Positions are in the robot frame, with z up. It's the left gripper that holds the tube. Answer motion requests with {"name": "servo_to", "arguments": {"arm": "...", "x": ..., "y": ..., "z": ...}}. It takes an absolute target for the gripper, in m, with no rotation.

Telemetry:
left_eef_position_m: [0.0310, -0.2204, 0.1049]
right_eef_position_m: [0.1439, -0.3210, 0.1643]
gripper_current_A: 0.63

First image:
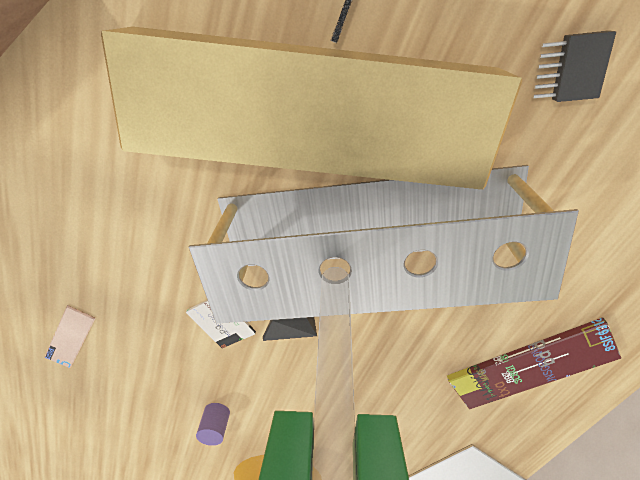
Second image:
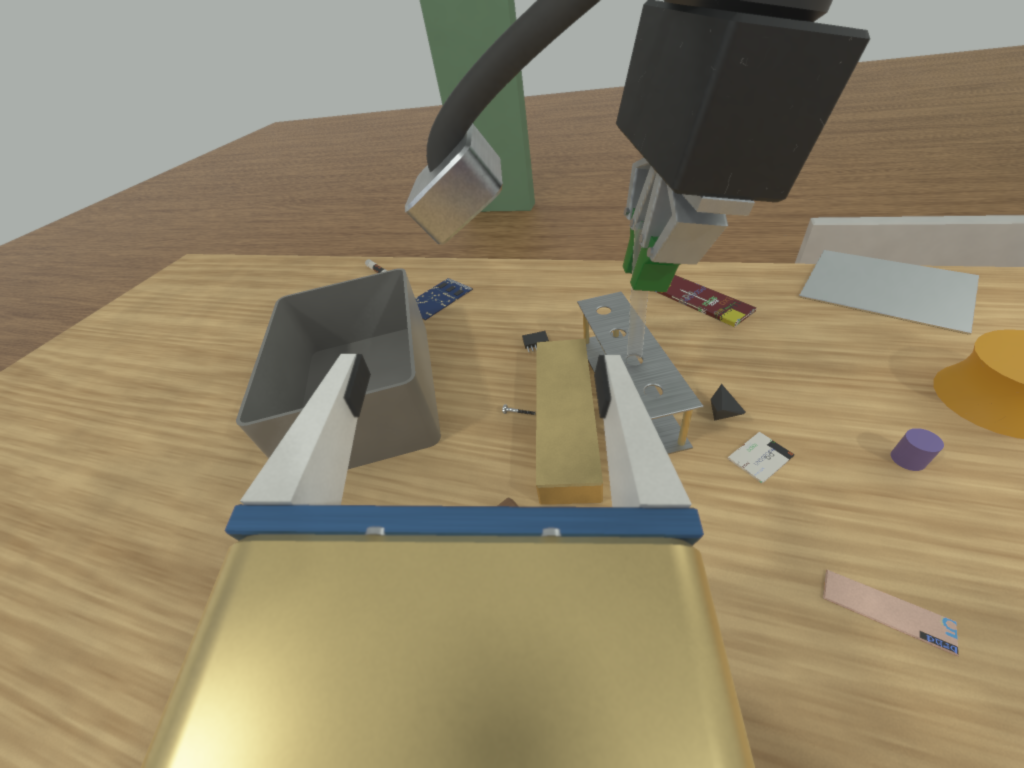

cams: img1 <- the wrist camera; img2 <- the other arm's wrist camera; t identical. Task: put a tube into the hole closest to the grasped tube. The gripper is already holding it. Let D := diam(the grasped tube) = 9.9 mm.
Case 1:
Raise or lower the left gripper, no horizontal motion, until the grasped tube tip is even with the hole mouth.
{"name": "servo_to", "arguments": {"arm": "left", "x": 0.0310, "y": -0.2204, "z": 0.1012}}
